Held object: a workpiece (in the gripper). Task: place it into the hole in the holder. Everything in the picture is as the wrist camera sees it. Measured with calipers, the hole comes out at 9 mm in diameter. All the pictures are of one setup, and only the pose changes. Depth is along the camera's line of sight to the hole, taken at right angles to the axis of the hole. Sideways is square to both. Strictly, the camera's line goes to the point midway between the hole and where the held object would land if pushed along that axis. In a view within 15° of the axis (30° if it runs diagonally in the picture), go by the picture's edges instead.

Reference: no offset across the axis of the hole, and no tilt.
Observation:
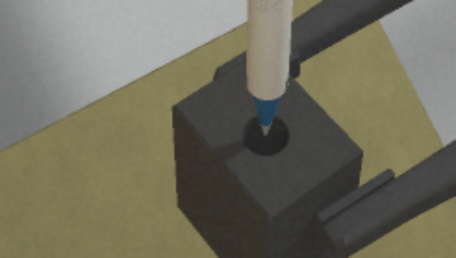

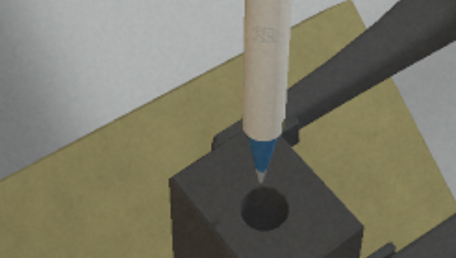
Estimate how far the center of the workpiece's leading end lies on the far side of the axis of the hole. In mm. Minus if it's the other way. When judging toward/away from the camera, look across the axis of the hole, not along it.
1.2
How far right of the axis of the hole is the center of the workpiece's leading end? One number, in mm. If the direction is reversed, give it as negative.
-0.8
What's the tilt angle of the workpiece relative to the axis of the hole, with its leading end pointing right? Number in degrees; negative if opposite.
0
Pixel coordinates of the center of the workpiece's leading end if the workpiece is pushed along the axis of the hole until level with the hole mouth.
[259, 202]

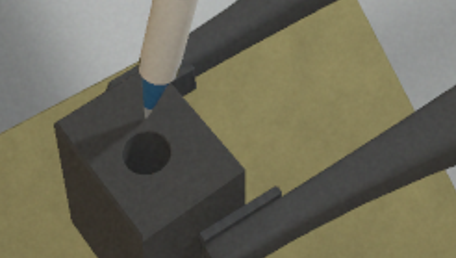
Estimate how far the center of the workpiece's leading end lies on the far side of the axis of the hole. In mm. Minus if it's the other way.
7.3
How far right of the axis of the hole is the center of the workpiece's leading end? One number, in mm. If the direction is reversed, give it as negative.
0.6
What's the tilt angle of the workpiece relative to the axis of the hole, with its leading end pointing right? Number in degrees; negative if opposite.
-10
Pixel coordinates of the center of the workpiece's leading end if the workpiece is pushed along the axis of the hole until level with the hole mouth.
[146, 118]

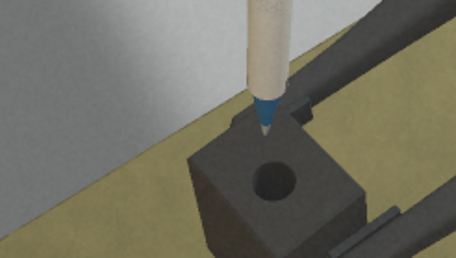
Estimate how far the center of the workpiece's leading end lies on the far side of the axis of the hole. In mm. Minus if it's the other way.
-2.5
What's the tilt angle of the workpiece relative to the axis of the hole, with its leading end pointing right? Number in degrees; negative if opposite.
-6
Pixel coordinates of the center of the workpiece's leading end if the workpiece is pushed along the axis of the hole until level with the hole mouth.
[274, 191]

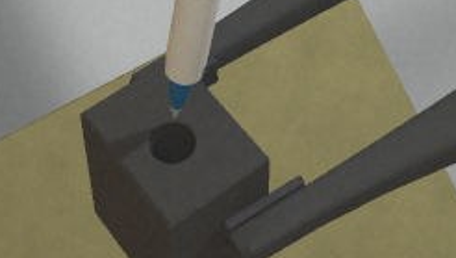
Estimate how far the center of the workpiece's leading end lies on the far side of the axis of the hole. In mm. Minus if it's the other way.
4.5
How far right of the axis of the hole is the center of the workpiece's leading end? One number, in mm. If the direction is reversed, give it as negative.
0.8
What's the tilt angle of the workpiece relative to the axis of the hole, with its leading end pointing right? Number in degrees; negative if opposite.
-8
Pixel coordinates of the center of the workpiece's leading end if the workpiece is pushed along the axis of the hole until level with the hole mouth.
[174, 121]

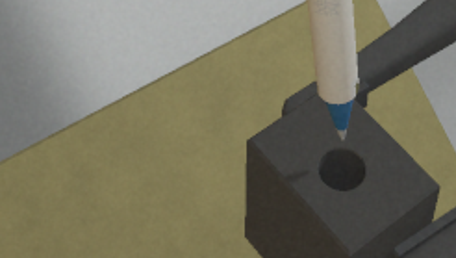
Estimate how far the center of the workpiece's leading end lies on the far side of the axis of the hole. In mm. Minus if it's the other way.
2.7
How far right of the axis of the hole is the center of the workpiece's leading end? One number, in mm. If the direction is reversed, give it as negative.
-0.5
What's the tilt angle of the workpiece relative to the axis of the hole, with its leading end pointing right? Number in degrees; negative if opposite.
7
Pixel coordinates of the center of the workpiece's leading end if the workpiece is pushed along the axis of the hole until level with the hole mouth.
[340, 156]

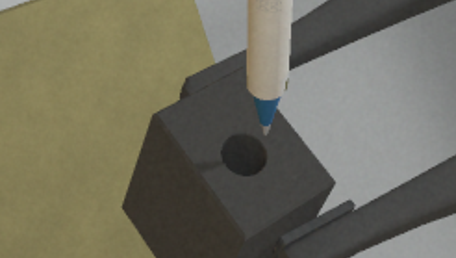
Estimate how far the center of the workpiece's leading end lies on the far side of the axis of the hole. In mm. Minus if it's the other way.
2.1
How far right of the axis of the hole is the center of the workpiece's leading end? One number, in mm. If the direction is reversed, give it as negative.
2.1
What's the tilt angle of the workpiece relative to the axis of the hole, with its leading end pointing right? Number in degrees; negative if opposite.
12
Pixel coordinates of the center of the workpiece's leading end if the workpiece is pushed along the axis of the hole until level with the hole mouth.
[257, 150]

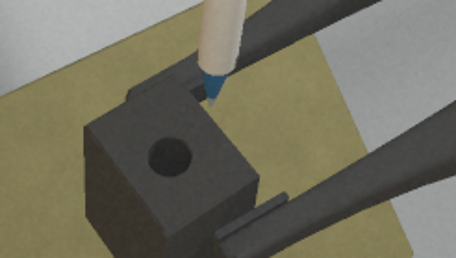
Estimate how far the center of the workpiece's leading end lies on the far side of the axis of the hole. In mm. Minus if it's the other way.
0.8
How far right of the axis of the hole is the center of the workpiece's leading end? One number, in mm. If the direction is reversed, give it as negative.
7.3
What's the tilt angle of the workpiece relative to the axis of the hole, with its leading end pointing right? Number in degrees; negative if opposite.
-1
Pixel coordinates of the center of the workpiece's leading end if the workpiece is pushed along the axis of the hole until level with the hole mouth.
[205, 155]
